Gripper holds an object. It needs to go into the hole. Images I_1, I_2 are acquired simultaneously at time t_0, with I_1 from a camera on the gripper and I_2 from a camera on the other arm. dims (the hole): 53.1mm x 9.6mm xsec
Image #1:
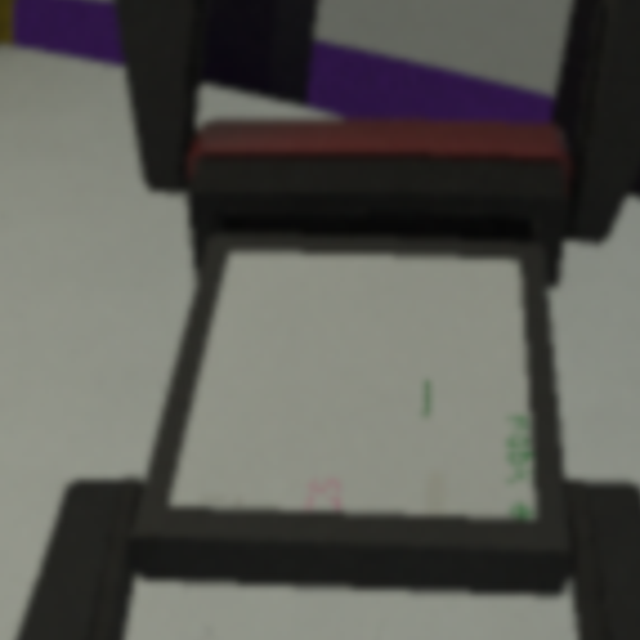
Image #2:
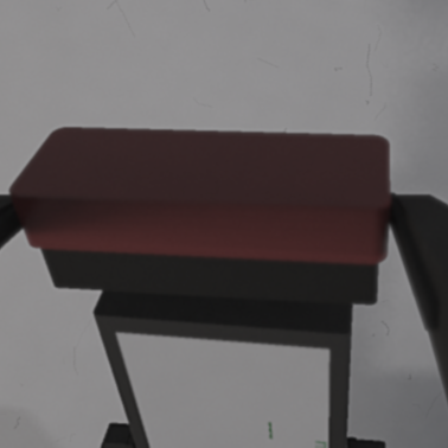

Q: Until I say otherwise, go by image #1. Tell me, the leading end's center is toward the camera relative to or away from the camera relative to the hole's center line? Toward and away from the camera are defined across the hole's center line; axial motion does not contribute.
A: Toward
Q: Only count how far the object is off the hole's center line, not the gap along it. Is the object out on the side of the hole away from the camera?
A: No
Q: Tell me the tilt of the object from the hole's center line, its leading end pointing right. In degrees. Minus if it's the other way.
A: 1
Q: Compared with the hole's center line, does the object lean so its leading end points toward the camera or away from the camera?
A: Toward
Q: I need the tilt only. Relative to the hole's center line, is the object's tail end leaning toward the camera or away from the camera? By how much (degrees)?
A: Away, 2°
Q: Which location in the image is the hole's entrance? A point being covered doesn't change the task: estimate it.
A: (376, 239)
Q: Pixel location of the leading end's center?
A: (375, 259)
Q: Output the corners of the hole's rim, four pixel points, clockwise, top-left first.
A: (212, 214), (541, 218), (537, 268), (217, 263)
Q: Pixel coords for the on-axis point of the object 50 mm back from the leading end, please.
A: (355, 489)
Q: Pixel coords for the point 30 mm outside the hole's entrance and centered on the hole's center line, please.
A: (372, 350)
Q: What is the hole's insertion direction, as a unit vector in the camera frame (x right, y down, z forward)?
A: [0.02, -0.73, 0.69]
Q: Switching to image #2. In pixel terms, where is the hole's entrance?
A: (220, 261)
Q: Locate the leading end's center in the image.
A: (223, 307)
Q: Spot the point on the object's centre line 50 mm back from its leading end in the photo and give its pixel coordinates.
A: (241, 439)
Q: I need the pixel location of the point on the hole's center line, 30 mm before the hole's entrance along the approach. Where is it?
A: (235, 357)
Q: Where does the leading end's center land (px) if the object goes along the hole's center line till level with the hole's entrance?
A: (217, 271)
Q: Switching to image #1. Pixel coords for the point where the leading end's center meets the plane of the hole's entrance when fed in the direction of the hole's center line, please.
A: (377, 225)
